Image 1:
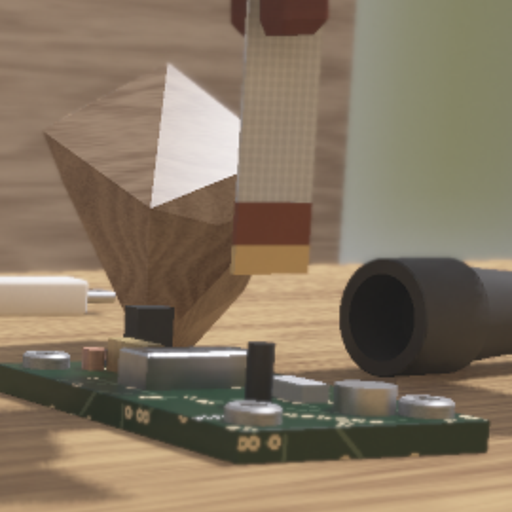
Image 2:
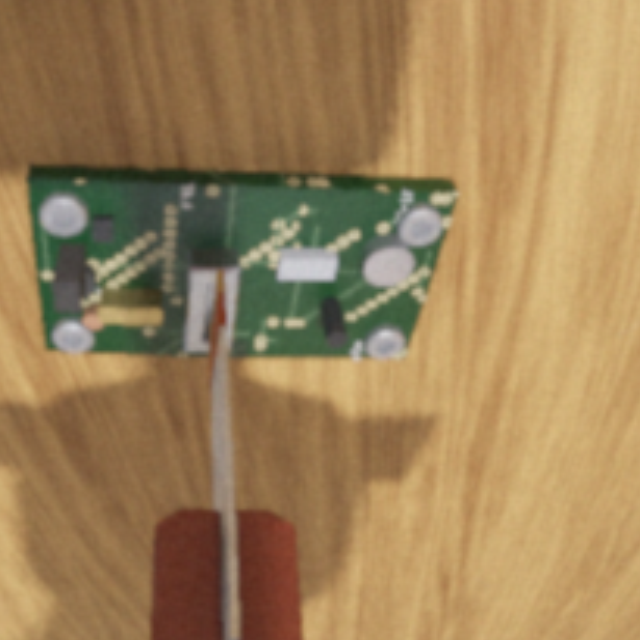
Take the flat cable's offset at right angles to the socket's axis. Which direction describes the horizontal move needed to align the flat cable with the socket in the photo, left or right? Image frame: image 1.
Left
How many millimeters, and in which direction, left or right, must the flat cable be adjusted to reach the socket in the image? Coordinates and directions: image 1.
10.0 mm, left
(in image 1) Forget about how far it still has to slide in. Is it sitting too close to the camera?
No
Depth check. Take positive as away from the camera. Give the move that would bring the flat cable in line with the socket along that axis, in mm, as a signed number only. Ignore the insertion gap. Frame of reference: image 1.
-7.1
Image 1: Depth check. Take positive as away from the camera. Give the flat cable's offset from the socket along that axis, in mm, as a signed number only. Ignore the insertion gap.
+7.1
